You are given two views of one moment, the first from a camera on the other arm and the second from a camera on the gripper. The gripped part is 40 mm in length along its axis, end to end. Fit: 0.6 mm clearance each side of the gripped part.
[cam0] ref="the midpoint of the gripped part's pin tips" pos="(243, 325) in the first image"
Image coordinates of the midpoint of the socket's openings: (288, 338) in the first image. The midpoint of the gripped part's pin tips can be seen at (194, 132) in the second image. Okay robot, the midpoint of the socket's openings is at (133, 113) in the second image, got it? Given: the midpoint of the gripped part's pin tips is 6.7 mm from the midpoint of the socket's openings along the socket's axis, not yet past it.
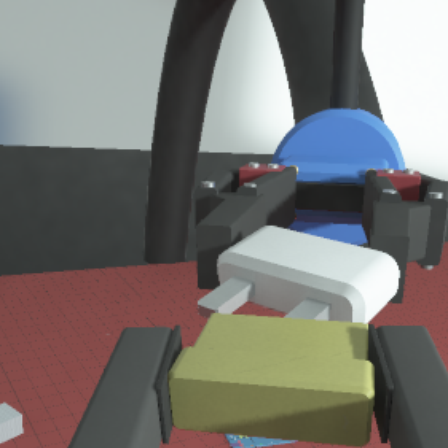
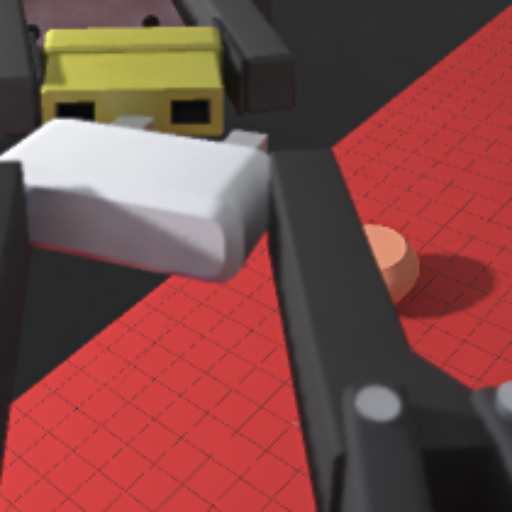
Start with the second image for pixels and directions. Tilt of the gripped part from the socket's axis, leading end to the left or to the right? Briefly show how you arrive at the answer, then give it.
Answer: Leading end at (194, 132)
30 mm back along its center line: (126, 199)
If it were straight, that would be at (205, 222)
The difference has a component of 77.0 px to the left
At about 6.33 px/mm, that's 77.0 / 6.33 = 12.2 mm
Its rear end leans asin(12.2 / 30) = 24° that way, so its leading end points to the right
Answer: Right
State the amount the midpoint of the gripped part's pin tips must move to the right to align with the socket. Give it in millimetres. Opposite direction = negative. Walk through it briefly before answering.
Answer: Leading end at (194, 132), socket at (133, 113)
Gap along the axis ≈ 6.7 mm
Pushed straight in, it lands at (192, 116)
Its miss has a component of 59.3 px to the right
Scale that way ≈ 5.24 px/mm
Offset = 59.3 / 5.24 = 11.3 mm
Answer: -11.3
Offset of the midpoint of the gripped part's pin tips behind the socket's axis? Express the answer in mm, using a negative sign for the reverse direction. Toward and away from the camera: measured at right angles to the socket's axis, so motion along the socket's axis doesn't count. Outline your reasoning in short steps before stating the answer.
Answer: The second image: leading end at (194, 132), socket at (133, 113)
The first image: leading end at (243, 325), socket at (288, 338)
Let g be the gap along the axis, d the offset away from the second image's camera, and s the offset to the right in the second image
s ≈ 11.3 mm
In the second image it looks 3.7 mm out along the axis: 0.45 g + 0.89 d - 0.06 s = 3.7
In the first image it looks 0.1 mm out along the axis: 0.49 g - 0.85 d - 0.17 s = 0.1
Solving: g = 6.7 mm, d = 1.5 mm
Answer: 1.5
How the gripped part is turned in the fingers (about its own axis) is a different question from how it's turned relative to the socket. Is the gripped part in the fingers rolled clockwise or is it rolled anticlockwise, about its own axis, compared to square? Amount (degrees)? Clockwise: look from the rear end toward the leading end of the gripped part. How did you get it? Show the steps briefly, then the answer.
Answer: Across its leading end, its midline runs from (125, 122) to (268, 144)
Square in the fingers, that would run from (125, 123) to (268, 142)
So it's rolled about 1° clockwise
Answer: Clockwise, 1°
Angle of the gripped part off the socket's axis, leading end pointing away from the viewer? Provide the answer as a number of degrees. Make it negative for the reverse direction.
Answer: 7
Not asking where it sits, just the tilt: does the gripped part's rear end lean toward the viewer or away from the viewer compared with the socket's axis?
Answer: Toward
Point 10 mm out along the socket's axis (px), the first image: (294, 318)
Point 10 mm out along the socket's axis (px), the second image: (133, 138)
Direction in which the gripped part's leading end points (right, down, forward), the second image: [0.38, -0.26, 0.89]
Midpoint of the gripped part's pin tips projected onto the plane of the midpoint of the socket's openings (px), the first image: (237, 338)
